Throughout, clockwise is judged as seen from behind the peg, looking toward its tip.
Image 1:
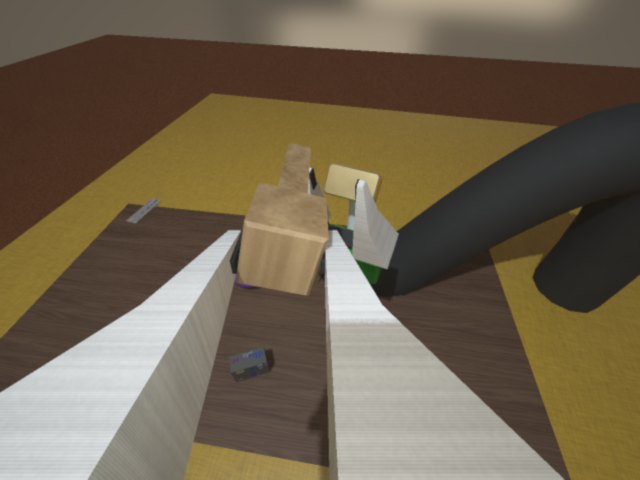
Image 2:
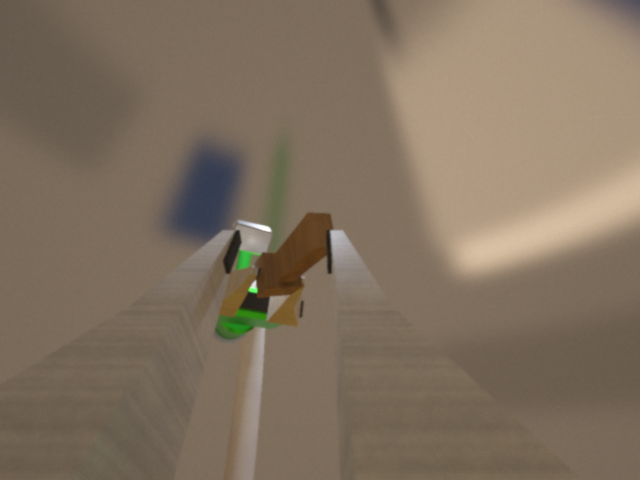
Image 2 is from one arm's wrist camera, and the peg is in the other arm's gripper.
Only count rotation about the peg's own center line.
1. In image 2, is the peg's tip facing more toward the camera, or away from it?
Toward

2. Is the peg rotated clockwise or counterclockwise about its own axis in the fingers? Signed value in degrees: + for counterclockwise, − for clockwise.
-15

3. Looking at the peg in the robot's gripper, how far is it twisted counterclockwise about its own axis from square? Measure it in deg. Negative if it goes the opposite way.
-15
